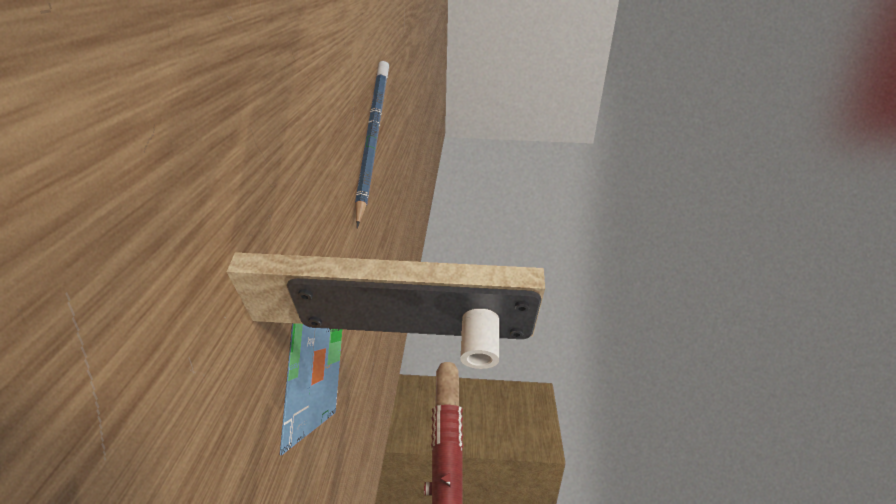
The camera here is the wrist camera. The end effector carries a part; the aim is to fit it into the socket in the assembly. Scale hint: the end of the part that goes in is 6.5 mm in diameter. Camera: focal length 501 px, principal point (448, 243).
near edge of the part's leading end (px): (447, 361)
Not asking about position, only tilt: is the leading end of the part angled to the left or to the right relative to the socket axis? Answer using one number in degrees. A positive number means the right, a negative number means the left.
-3
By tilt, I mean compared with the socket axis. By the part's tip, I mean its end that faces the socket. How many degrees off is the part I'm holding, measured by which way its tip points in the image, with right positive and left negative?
-3°
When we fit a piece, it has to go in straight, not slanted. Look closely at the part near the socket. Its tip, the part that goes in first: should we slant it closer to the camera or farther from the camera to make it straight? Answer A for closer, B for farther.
B
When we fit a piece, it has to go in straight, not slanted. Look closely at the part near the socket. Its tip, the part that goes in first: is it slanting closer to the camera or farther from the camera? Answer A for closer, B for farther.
A
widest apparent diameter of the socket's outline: 23 px
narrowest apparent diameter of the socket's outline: 11 px
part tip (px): (447, 364)
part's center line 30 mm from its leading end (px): (447, 476)
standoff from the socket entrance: 2.0 mm
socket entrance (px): (479, 359)
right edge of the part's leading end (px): (455, 364)
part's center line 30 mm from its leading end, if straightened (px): (440, 473)
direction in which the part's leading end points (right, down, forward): [0.00, -0.81, 0.59]
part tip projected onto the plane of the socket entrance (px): (447, 358)
